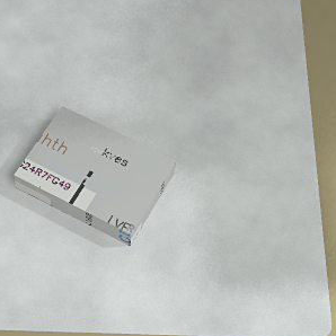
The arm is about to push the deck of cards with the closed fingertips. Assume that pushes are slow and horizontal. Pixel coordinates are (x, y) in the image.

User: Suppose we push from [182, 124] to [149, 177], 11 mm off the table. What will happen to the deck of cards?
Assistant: It slides, and turns clockwise by about 20° (seen from above).

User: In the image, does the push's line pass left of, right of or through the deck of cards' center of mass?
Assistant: Right of it

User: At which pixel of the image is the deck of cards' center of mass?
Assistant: [95, 174]

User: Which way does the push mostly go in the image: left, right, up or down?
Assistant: down
